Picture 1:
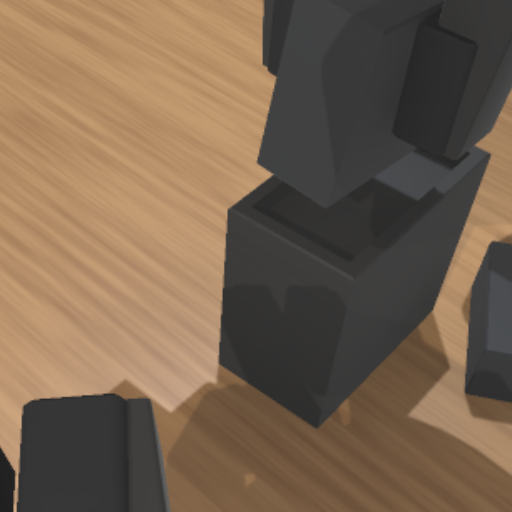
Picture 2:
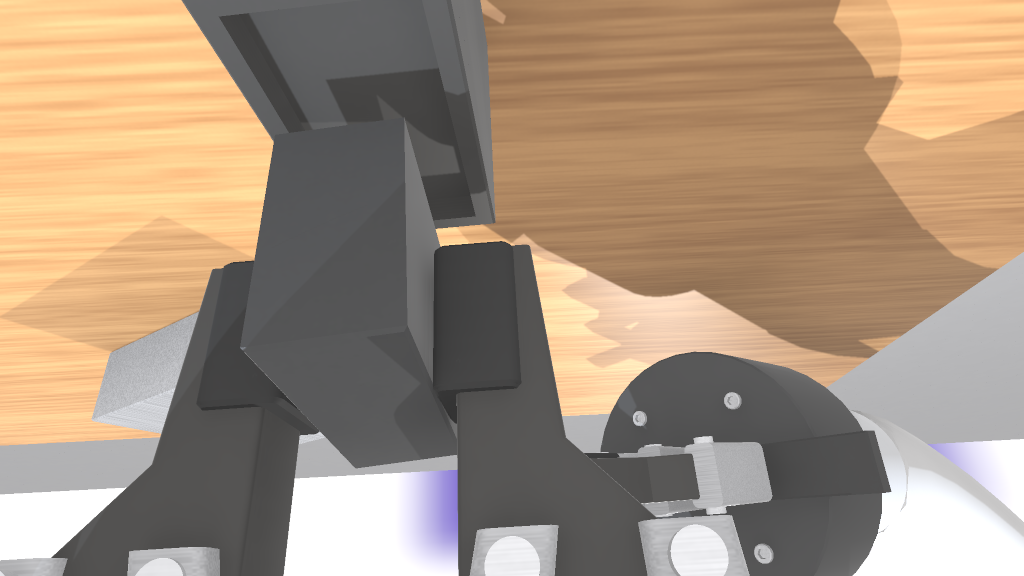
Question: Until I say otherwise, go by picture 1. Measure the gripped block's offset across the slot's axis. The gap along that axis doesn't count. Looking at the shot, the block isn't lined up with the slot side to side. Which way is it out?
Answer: Left
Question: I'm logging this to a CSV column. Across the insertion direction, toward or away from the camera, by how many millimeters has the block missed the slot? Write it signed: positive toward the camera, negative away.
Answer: 5.0
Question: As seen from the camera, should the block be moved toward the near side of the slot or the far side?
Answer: far
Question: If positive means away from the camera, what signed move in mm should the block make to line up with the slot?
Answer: +5.0 mm
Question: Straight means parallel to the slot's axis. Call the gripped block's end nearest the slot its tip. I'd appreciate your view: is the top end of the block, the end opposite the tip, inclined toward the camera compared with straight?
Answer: No
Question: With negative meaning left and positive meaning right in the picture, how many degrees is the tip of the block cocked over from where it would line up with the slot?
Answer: -6°
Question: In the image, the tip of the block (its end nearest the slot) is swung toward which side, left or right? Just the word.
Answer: left
